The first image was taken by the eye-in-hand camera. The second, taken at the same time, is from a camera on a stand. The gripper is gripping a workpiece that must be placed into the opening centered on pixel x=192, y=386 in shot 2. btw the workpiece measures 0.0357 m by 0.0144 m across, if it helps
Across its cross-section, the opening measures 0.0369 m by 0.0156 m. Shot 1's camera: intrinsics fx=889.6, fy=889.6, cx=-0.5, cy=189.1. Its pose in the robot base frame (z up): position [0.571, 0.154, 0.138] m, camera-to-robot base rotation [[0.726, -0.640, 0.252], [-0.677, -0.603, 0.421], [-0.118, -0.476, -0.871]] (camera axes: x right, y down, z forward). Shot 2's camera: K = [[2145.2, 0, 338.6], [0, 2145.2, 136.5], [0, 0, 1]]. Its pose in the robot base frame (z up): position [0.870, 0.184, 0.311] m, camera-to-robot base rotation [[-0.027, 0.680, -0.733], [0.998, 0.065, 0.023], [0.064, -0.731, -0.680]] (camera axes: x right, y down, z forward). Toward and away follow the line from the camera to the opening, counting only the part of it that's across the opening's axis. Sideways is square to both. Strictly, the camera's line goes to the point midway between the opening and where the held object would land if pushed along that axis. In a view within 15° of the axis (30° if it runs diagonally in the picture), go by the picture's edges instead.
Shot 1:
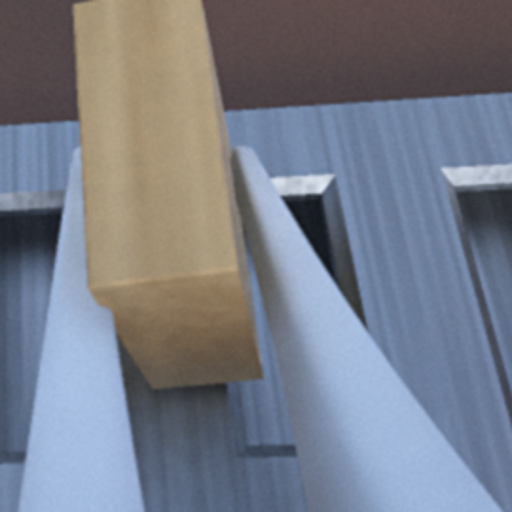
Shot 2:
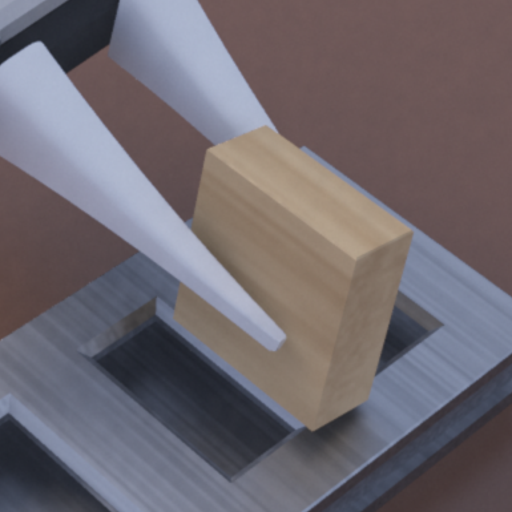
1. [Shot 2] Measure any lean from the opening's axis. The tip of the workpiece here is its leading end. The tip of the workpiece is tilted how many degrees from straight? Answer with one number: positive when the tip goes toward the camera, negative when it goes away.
+9°
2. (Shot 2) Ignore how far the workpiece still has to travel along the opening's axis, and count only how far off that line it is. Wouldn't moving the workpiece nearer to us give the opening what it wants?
Yes
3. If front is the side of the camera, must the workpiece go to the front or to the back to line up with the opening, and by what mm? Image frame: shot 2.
To the front, 4.5 mm.
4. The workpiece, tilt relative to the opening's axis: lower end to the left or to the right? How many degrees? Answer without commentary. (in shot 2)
Left, 8 degrees
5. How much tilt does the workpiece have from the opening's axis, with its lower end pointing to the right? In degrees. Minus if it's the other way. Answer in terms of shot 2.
-8
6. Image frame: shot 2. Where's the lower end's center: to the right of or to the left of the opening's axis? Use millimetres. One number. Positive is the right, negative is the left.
13.5
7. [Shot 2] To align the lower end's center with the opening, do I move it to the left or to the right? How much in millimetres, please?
Left, 13.5 mm
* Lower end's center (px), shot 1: (193, 260)
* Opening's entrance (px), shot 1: (289, 306)
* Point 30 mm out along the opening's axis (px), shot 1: (334, 207)
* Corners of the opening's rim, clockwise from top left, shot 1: (216, 192), (324, 186), (374, 438), (249, 442)
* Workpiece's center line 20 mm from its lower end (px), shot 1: (172, 198)
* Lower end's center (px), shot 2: (269, 360)
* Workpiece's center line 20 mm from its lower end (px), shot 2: (289, 273)
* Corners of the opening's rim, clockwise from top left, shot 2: (91, 350), (155, 307), (296, 422), (231, 470)
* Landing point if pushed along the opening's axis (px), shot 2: (268, 370)
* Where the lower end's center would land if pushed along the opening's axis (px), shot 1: (192, 268)
